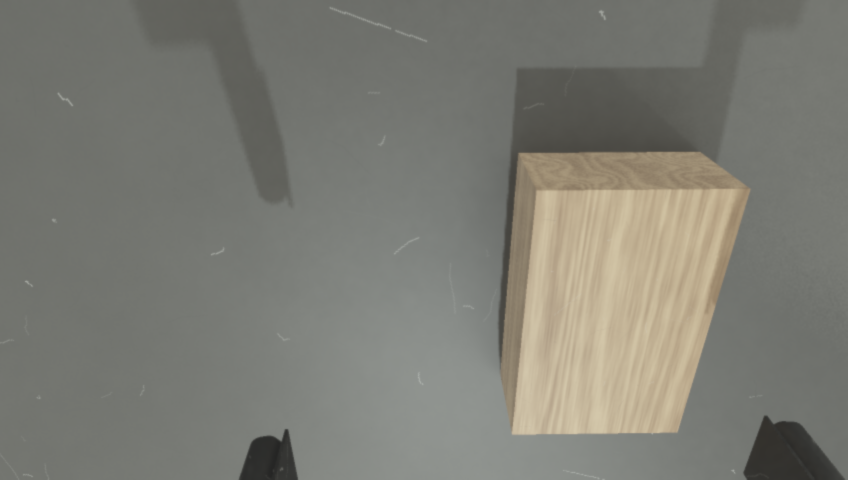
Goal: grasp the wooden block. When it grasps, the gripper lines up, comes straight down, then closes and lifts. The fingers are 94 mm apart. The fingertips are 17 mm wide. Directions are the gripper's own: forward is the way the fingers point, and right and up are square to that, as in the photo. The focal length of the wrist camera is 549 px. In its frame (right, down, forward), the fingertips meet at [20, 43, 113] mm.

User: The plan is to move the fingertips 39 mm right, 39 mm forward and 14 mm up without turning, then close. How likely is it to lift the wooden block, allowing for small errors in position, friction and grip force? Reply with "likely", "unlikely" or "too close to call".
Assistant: likely
